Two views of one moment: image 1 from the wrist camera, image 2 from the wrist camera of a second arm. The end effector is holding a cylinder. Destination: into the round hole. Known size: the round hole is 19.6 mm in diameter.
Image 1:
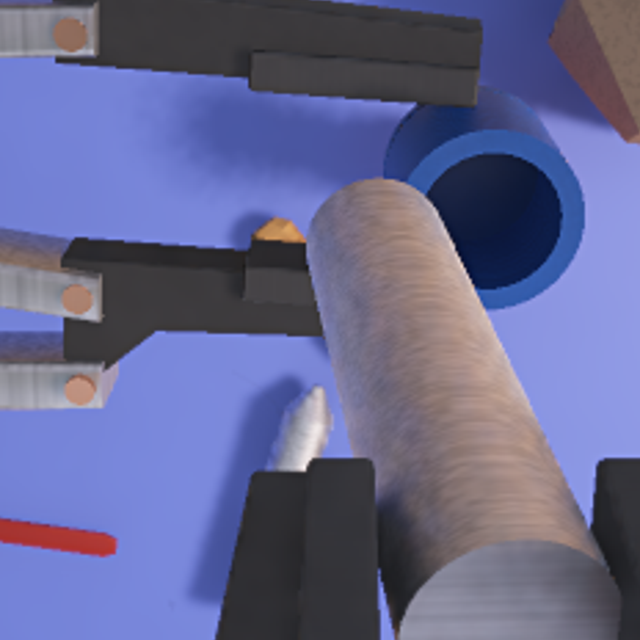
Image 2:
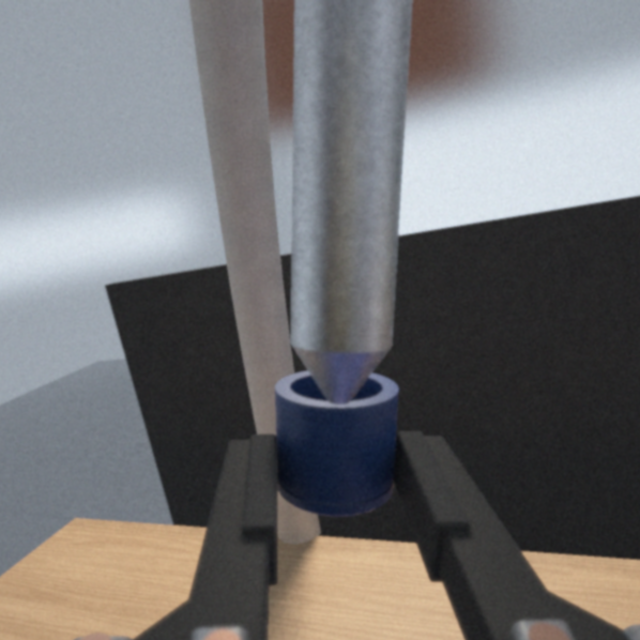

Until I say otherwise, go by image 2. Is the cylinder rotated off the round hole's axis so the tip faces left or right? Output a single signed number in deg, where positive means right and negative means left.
-1

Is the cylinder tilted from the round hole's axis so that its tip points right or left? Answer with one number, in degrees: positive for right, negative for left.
-1

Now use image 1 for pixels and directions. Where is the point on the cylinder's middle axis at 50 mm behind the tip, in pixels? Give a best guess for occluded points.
[428, 395]

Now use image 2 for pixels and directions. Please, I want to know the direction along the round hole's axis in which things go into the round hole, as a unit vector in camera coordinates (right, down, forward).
[0.01, 0.95, 0.31]

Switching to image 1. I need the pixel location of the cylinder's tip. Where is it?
[364, 214]

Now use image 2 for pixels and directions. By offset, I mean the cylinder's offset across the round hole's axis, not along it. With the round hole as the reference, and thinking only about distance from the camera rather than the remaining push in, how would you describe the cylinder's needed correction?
Further from the camera

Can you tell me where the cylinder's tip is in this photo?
[338, 401]

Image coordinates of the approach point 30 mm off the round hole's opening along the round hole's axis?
[338, 239]

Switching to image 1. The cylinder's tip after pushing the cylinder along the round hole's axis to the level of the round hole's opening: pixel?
[363, 207]

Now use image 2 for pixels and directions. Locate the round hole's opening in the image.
[336, 386]

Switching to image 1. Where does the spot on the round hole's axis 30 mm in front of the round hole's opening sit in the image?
[527, 311]

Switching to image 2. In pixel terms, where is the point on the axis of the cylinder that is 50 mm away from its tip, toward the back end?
[349, 92]

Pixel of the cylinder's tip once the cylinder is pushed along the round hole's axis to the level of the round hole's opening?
[338, 416]

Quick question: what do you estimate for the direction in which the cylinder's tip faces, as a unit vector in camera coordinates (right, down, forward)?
[-0.01, 0.97, 0.25]

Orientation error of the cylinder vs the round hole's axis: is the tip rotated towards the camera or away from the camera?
towards

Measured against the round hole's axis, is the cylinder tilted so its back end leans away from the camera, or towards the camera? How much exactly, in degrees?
away, 4 deg

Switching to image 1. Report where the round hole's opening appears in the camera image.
[490, 222]

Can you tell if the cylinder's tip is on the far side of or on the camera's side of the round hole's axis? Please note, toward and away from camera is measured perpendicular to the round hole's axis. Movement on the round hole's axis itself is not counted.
camera's side

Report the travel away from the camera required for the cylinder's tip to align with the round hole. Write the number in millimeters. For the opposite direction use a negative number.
7.4
